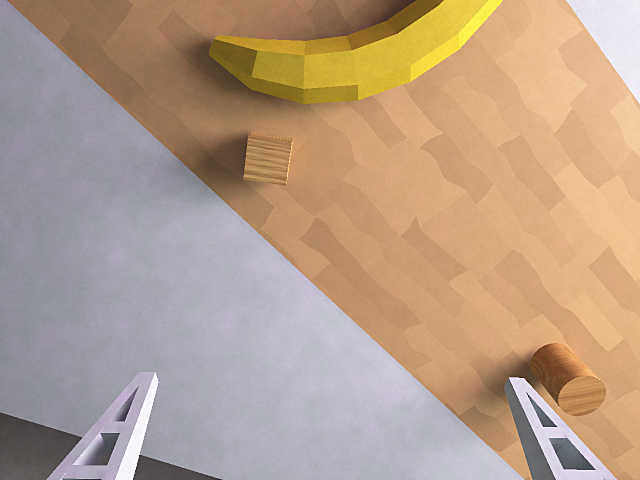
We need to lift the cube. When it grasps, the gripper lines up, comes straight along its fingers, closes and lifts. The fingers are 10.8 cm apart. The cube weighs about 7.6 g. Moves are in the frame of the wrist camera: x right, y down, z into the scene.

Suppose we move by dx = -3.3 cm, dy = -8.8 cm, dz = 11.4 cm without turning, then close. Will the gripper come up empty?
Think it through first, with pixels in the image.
Open fingertips: [170, 156] and [364, 162]
Their height above the table: 1.4 cm
Way in: clear.
The fingers overlap it by 1.1 cm from their tips.
Width at the pads: 2.4 cm
Once gripped, the pads press on it about 5° from head-on.
Weight: about 7.6 g
Center of mass: [269, 158]
The pads can hold that.
Answer: No.
